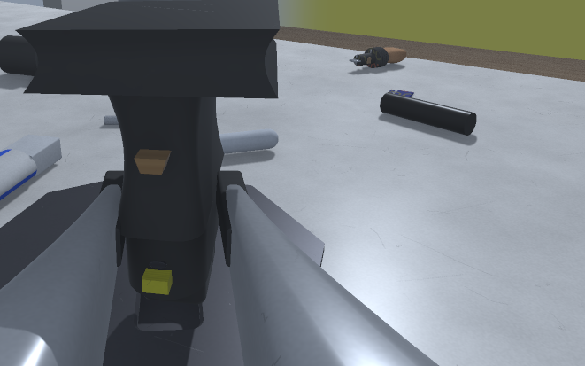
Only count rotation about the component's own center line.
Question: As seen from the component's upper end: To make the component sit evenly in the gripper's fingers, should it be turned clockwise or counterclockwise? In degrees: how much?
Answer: 11 degrees counterclockwise
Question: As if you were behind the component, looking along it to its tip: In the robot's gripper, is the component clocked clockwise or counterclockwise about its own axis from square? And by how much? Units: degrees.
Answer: 11 degrees clockwise
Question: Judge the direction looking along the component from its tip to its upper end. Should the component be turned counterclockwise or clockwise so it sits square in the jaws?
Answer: Clockwise
